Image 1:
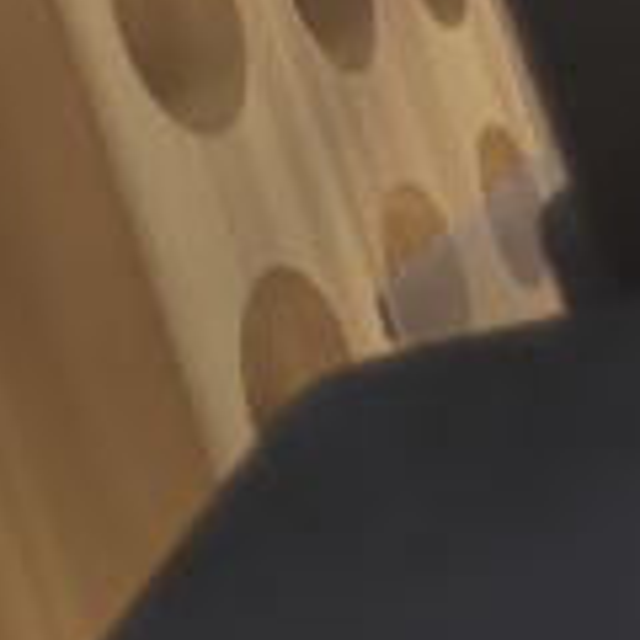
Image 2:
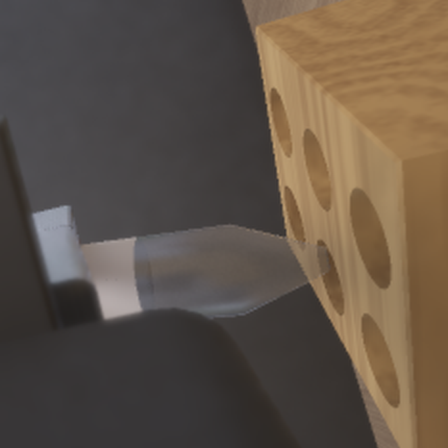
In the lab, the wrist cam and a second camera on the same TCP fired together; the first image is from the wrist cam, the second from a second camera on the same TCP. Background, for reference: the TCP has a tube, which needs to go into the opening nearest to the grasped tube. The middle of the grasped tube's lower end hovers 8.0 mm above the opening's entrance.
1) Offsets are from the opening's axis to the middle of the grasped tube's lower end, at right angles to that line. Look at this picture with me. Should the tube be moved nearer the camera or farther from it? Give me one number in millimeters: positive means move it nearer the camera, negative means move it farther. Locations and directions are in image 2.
+2.8 mm
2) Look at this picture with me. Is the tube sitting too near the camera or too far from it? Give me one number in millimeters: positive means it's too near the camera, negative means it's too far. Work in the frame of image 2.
-2.8 mm
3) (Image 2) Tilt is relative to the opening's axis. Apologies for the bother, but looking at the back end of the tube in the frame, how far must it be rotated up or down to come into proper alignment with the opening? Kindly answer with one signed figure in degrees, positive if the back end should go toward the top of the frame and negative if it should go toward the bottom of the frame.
-6°
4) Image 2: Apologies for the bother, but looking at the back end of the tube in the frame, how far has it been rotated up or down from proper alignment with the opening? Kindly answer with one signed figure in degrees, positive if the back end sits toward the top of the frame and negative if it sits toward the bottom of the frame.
+6°
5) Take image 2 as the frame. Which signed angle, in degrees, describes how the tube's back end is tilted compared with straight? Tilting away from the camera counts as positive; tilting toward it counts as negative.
+8°
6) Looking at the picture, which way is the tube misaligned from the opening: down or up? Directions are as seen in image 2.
Down
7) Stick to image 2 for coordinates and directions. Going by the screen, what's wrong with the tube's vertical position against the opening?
It's low
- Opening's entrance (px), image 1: (306, 389)
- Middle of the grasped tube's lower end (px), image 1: (386, 318)
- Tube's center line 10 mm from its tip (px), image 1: (503, 278)
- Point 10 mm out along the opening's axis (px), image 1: (419, 355)
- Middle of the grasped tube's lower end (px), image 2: (327, 259)
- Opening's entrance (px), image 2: (369, 238)
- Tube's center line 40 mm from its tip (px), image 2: (139, 280)
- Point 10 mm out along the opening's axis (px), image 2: (317, 249)
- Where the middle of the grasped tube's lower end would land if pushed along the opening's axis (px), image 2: (368, 250)
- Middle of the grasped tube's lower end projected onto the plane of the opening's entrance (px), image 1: (296, 345)
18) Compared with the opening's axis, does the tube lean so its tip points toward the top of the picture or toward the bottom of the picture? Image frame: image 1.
Down
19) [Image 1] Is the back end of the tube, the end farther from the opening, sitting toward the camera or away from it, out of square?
Away from it
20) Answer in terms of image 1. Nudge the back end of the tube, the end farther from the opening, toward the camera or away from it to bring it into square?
Toward the camera
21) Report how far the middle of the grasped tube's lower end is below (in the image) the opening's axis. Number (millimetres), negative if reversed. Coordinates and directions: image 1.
-3.7
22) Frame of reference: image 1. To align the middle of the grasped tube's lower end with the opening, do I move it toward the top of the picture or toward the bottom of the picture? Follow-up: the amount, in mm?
Down, 3.7 mm
